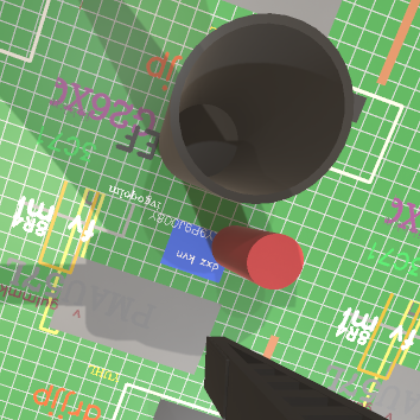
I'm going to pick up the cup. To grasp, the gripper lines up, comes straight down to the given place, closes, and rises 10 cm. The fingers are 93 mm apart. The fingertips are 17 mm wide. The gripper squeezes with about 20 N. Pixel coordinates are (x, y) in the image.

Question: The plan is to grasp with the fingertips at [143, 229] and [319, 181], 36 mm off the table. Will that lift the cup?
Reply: No
